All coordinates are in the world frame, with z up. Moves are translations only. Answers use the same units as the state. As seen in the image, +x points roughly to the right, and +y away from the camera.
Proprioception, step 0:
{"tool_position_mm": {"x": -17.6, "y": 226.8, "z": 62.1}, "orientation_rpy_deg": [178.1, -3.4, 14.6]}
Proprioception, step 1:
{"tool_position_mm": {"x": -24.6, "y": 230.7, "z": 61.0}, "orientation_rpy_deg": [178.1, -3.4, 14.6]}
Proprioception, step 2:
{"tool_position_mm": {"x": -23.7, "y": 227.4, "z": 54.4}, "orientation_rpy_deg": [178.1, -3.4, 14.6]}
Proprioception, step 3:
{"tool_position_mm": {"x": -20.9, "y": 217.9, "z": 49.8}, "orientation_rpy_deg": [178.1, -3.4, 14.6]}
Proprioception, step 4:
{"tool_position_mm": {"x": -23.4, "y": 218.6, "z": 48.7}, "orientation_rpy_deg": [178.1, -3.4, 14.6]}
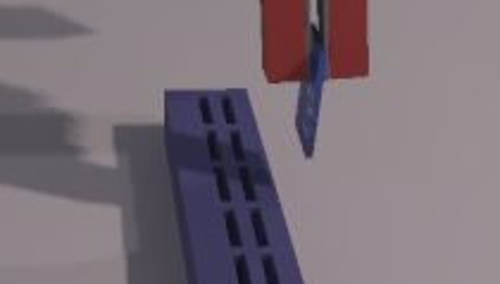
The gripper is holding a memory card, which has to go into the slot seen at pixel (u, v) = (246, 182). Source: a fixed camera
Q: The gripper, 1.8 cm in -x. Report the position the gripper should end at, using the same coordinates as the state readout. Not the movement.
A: {"x": -41.4, "y": 218.6, "z": 48.7}
